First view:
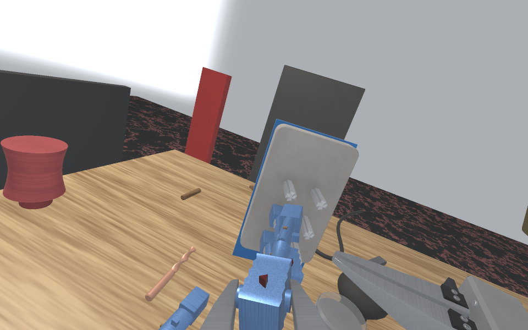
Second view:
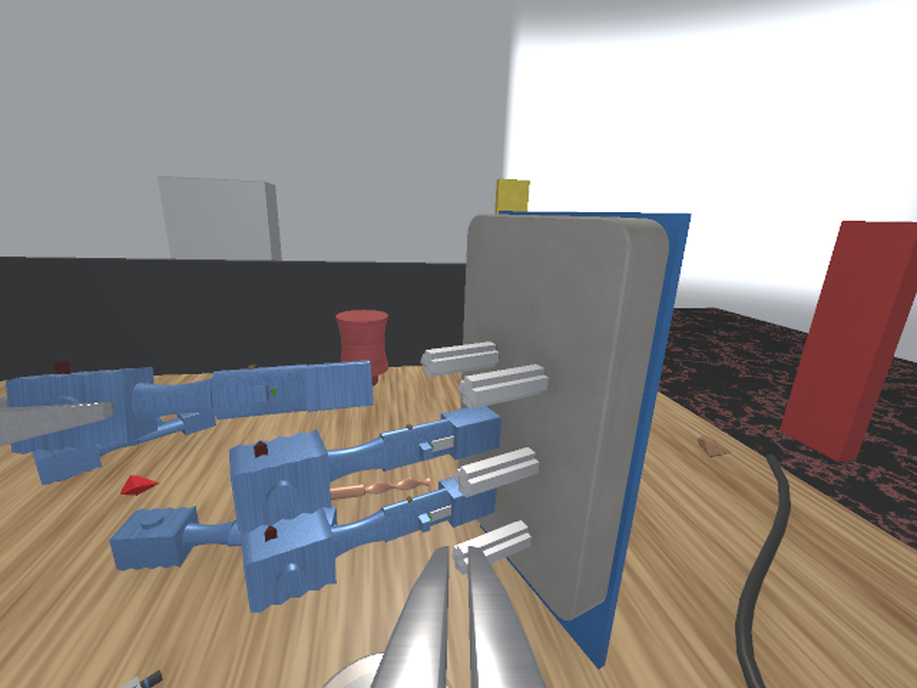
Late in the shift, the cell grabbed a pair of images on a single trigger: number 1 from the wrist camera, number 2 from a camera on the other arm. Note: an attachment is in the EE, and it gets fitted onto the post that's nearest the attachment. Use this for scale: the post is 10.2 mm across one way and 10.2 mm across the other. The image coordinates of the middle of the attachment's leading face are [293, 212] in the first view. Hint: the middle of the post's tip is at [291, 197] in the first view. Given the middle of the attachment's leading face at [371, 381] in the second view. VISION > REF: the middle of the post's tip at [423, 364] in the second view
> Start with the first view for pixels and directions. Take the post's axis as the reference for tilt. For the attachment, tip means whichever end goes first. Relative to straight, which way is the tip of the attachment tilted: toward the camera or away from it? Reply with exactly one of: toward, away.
away
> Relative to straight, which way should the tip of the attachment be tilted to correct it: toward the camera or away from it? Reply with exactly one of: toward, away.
toward
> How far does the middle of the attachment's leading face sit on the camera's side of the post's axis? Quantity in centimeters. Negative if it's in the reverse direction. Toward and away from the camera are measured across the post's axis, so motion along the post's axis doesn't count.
-0.3
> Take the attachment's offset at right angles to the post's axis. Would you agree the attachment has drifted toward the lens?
No
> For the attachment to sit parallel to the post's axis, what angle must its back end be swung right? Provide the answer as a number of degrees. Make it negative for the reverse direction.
+14
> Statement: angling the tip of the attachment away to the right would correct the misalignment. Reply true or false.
false
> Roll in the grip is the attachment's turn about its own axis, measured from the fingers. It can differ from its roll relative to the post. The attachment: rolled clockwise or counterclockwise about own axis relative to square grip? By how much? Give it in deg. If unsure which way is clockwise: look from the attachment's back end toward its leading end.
0°
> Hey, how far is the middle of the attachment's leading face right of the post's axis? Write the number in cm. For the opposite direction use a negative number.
-0.1
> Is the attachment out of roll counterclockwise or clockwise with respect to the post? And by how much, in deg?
counterclockwise, 17°
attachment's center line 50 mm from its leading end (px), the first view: [282, 246]
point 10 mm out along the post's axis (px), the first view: [292, 202]
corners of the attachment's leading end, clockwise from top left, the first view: [284, 203], [303, 205], [302, 222], [284, 220]
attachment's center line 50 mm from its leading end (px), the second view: [227, 394]
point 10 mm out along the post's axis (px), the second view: [400, 367]
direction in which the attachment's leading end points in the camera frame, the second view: [0.97, -0.07, 0.23]
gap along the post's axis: 2.2 cm
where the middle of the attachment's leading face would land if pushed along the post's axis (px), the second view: [424, 373]
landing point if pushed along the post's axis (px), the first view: [290, 201]
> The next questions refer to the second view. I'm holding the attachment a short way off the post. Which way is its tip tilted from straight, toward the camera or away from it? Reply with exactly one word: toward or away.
toward
